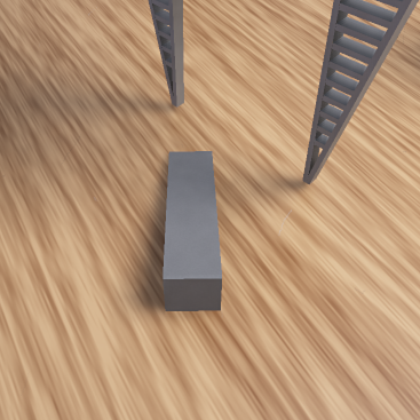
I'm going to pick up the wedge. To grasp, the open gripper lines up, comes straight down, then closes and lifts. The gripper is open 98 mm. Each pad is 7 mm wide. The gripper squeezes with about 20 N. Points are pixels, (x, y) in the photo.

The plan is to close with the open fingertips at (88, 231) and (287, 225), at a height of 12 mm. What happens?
It's held firmly, and lifts cleanly.
